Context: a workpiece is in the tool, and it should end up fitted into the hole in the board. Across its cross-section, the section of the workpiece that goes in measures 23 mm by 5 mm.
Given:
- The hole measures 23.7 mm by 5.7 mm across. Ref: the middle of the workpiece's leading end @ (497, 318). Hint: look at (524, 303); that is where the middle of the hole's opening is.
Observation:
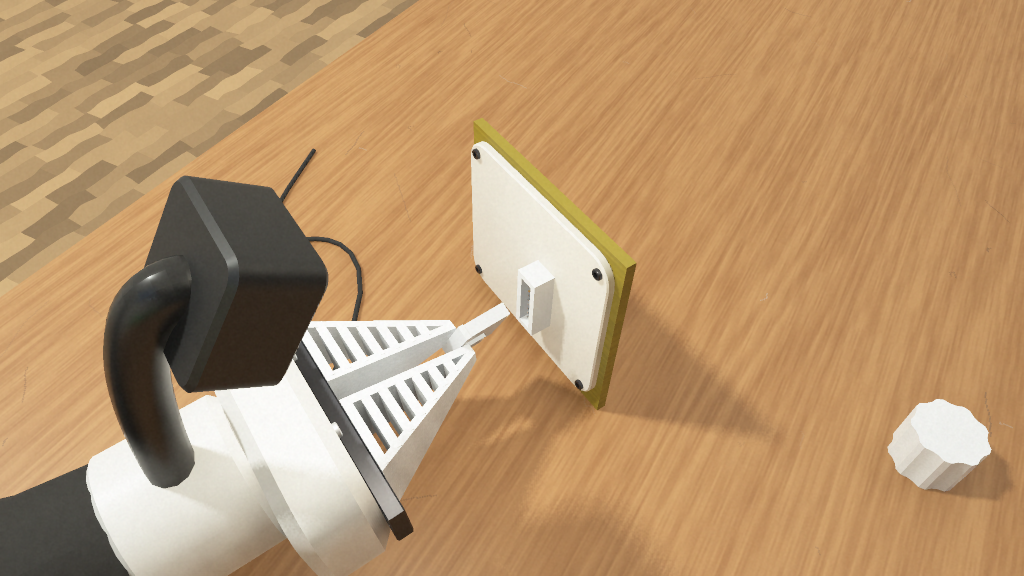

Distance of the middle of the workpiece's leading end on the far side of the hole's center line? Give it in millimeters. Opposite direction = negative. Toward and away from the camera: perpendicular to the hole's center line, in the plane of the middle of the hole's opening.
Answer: 0.1

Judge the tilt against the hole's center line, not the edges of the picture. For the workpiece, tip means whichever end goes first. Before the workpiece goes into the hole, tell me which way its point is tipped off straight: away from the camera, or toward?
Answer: Away

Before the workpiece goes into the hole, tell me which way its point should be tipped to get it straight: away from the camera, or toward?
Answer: Toward

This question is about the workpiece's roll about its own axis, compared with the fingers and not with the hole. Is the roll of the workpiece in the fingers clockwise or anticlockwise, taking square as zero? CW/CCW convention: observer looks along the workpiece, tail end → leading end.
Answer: clockwise

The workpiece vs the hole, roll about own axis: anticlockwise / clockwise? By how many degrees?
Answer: clockwise, 25 deg

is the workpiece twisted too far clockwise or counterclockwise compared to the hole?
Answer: clockwise
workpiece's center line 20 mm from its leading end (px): (453, 344)
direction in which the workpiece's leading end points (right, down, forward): [0.77, -0.44, 0.46]
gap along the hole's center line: 12.5 mm
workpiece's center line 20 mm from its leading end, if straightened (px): (451, 342)
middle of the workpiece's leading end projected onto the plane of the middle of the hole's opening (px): (524, 304)
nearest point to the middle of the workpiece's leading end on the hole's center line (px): (497, 318)
